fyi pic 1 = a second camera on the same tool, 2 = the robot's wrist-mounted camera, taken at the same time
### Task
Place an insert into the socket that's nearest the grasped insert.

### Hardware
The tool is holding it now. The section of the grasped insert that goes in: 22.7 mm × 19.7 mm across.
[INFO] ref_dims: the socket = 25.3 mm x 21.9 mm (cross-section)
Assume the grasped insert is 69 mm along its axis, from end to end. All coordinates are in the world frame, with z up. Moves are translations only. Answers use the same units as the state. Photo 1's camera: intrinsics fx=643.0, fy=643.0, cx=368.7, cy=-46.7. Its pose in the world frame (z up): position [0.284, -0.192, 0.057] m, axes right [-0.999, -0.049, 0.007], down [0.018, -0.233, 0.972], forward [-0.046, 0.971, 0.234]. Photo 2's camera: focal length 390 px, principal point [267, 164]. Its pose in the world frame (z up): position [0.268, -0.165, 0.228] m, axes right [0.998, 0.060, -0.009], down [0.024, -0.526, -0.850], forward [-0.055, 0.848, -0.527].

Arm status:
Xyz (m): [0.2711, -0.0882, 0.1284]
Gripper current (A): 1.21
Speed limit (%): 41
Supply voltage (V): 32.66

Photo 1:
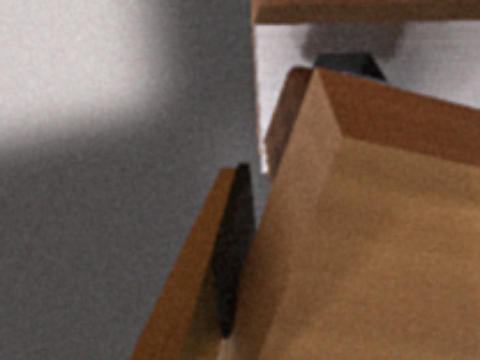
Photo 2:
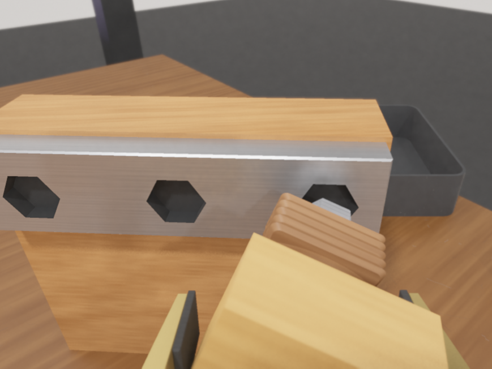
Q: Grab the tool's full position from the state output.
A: [0.2711, -0.0882, 0.1284]
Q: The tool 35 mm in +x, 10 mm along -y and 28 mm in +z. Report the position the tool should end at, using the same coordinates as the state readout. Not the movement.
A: [0.3061, -0.0982, 0.1564]
